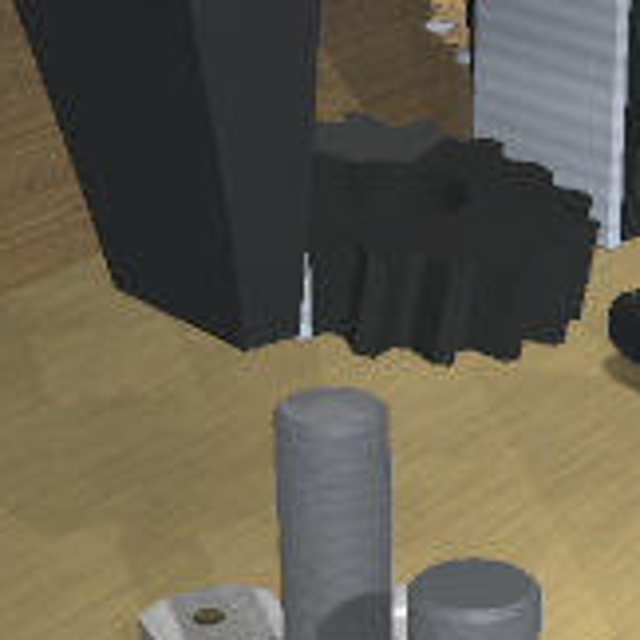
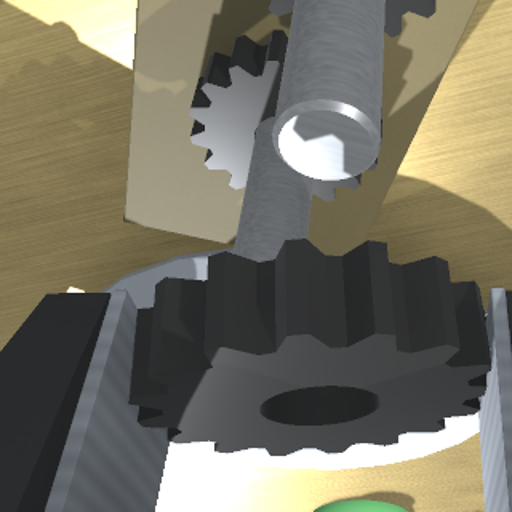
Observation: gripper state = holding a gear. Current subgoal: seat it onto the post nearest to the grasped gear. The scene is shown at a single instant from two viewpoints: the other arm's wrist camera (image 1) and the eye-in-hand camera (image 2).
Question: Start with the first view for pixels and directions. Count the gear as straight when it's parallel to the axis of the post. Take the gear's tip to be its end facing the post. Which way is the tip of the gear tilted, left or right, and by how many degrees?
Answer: Left, 9 degrees
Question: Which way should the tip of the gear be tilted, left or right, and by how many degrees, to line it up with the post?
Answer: Right, 9 degrees
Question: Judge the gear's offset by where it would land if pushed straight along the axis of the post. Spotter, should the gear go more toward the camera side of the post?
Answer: No
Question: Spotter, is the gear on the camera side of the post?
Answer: Yes
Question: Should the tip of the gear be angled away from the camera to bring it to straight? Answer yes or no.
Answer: no
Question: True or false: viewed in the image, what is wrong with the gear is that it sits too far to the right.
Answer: True
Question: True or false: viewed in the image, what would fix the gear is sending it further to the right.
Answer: False
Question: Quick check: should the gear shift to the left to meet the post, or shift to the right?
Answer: It should shift to the left.
